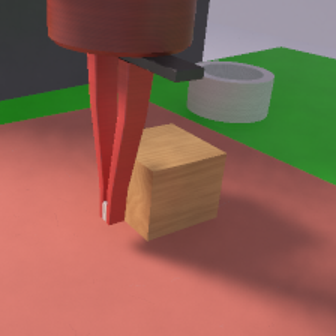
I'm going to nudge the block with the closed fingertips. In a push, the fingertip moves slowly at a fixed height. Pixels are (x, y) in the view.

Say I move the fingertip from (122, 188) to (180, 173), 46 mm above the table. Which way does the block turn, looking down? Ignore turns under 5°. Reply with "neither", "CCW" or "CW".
CCW
